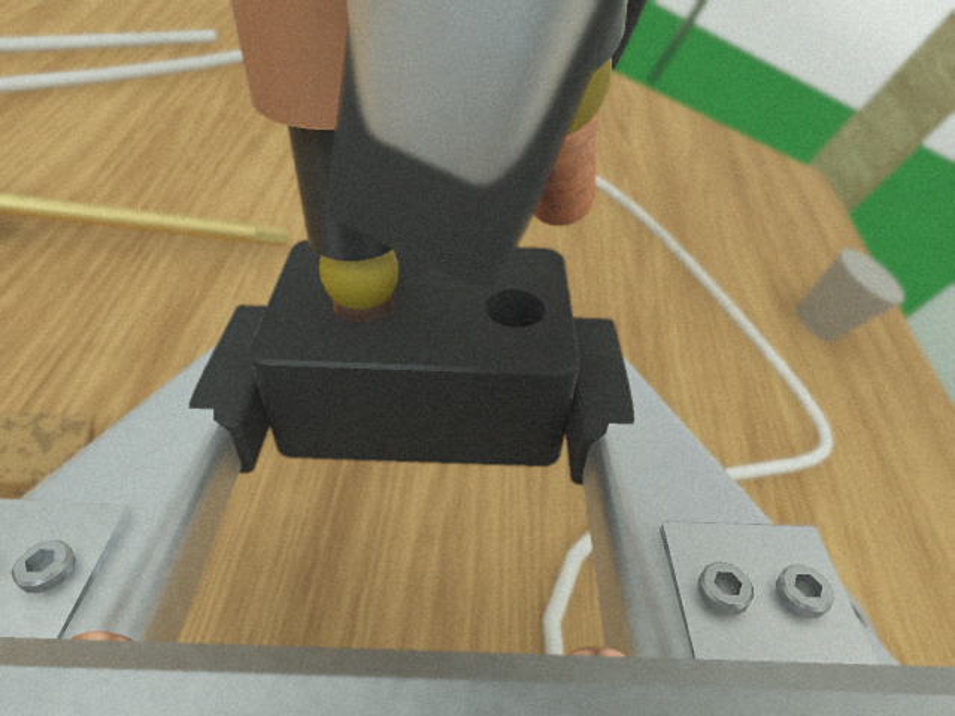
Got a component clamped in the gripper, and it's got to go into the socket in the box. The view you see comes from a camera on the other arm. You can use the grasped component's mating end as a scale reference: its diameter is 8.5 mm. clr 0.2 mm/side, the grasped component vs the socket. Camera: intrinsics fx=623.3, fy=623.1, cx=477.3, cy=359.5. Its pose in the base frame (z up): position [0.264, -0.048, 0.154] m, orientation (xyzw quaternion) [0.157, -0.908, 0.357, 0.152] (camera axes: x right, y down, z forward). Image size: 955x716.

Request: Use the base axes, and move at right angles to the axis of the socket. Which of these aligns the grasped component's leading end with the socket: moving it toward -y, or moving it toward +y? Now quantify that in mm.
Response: +y, 0.6 mm
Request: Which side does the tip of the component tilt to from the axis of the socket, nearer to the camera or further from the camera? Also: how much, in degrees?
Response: further, 31.4°
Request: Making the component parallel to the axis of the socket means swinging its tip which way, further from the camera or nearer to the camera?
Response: nearer
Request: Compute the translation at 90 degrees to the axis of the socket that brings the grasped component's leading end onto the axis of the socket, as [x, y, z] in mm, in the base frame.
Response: [4.1, 0.6, -1.6]
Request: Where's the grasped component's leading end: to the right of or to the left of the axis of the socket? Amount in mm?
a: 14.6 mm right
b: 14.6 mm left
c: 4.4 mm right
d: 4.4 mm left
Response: c
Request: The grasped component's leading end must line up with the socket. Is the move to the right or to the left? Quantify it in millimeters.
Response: left, 4.4 mm
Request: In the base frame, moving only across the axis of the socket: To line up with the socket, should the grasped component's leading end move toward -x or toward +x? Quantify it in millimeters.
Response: +x, 4.1 mm
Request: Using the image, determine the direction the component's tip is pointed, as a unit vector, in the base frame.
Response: [-0.41, -0.49, -0.77]
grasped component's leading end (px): (560, 197)
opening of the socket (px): (515, 307)
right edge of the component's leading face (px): (593, 198)
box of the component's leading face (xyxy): [528, 169, 593, 226]
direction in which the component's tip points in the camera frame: [0.16, 0.28, 0.95]
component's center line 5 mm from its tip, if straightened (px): (566, 159)
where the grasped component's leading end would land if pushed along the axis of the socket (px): (545, 309)
